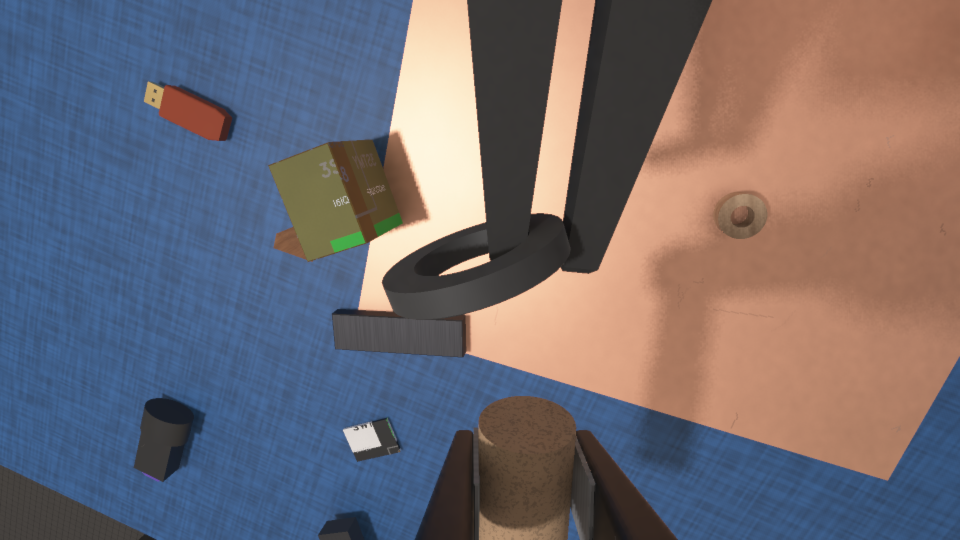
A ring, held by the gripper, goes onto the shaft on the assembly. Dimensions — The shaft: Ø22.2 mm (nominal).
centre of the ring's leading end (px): (479, 274)
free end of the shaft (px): (526, 422)
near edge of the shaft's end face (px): (528, 454)
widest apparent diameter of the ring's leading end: 187 px
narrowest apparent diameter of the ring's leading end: 60 px
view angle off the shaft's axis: 55 deg
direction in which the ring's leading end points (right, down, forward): [0.32, 0.90, 0.30]
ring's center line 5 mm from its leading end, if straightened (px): (479, 249)
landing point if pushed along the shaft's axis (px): (478, 432)

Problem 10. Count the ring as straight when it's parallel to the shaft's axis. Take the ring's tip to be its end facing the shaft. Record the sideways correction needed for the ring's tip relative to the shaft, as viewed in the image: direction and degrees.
Left, 19°

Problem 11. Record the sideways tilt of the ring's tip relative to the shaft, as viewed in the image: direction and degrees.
Right, 19°

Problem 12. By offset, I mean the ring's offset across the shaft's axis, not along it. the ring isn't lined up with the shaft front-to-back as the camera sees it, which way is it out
forward, toward the camera

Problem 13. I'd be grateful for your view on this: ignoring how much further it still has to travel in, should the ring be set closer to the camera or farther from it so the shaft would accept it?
farther
